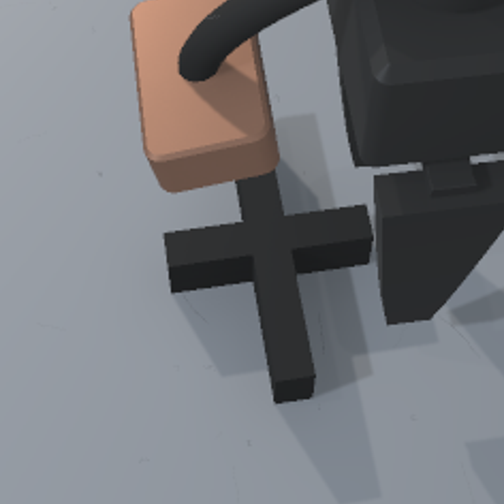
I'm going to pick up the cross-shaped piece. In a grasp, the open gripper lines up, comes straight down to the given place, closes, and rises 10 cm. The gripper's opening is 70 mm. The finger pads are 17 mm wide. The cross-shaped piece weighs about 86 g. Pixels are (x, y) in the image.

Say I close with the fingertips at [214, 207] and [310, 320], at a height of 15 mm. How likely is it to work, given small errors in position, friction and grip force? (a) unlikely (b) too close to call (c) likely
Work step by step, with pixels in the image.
Way in: a finger hits the cross-shaped piece at [296, 320].
Answer: a
